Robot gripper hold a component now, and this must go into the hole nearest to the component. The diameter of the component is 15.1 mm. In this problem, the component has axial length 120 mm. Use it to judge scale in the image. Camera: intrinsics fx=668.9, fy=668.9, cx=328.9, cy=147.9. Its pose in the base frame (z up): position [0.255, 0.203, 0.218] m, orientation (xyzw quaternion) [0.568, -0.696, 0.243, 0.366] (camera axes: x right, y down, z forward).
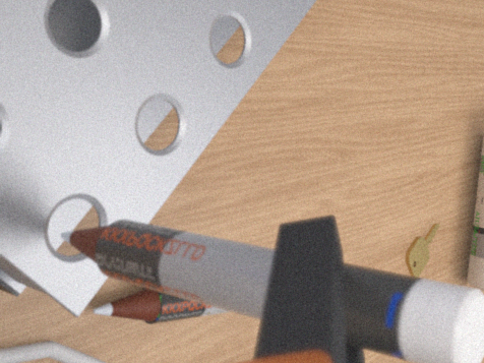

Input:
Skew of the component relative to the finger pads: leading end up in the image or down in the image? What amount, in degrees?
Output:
Up, 1 degree

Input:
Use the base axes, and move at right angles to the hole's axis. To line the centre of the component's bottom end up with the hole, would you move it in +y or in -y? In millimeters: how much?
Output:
-y, 4.6 mm
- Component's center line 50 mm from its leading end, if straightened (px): [180, 269]
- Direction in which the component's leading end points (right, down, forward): [-0.82, -0.07, 0.56]
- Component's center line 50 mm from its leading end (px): [190, 265]
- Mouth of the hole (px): [77, 228]

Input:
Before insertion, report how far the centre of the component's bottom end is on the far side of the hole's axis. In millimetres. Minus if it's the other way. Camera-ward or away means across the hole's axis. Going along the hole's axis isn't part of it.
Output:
-3.6

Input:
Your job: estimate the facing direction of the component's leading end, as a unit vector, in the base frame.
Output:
[0.01, 0.06, -1.00]

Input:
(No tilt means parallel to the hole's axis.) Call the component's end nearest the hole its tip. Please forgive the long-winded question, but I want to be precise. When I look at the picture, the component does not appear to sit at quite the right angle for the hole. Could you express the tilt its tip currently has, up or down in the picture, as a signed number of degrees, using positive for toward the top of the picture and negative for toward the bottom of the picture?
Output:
-2°

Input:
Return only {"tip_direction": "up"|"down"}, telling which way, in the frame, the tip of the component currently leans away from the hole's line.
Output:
{"tip_direction": "down"}
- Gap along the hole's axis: 0.2 mm

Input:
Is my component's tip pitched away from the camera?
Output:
No.

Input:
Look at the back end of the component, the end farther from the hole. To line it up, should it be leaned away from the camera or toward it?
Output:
Toward it
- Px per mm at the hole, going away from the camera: 3.1

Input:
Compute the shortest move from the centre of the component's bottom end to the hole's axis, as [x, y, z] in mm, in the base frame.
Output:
[0.5, -4.6, 0.0]
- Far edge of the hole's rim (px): [100, 234]
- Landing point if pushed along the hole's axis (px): [62, 235]
